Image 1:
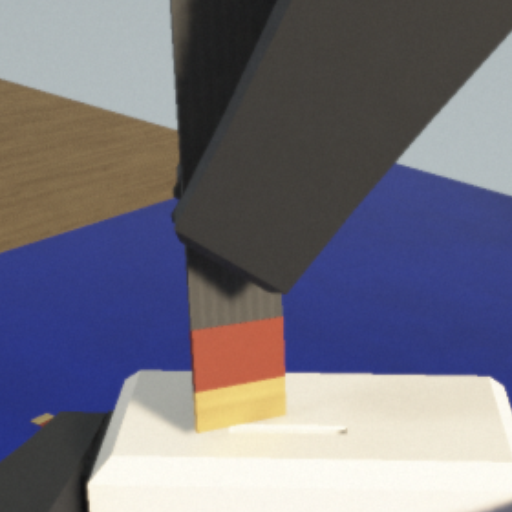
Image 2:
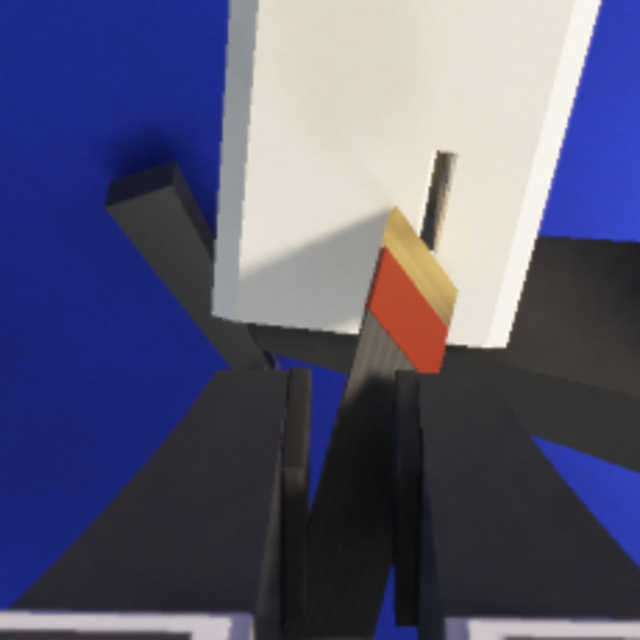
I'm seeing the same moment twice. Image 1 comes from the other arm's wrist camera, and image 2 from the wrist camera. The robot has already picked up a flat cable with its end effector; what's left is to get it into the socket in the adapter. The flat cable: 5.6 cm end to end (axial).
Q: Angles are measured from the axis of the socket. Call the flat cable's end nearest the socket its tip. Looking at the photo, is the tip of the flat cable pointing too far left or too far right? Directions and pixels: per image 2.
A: It's pointing too far right.
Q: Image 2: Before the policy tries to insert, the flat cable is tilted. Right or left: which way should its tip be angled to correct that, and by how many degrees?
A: Left, 9 degrees
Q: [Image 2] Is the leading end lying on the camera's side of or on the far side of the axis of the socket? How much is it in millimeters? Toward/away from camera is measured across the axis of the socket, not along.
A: 5 mm to the far side
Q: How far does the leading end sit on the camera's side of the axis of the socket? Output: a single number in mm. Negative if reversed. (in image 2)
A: -5
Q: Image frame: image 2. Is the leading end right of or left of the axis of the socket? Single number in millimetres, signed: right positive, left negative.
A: -1
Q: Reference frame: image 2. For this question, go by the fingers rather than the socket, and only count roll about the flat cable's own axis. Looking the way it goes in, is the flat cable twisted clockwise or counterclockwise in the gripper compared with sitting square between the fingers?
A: It's twisted counterclockwise in the gripper.
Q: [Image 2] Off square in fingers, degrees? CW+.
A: -31°
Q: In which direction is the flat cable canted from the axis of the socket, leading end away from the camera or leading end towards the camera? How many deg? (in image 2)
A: 1° towards
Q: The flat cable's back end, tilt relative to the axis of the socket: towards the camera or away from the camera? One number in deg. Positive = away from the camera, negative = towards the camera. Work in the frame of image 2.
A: 1
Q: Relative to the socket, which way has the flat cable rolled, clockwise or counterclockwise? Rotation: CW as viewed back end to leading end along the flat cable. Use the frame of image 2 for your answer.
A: Counterclockwise
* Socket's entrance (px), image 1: [288, 429]
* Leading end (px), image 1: [241, 423]
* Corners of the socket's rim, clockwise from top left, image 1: [233, 425], [344, 427], [344, 432], [232, 431]
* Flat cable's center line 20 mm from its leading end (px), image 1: [232, 216]
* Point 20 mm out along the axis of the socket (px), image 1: [289, 230]
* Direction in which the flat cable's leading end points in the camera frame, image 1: [0.02, 0.94, 0.34]
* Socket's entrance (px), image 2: [434, 205]
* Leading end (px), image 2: [425, 250]
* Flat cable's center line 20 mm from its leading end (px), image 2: [372, 460]
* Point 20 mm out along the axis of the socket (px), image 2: [426, 418]
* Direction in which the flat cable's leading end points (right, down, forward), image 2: [0.20, -0.84, 0.50]
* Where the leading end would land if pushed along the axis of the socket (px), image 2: [425, 245]
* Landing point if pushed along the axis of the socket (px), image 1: [241, 428]
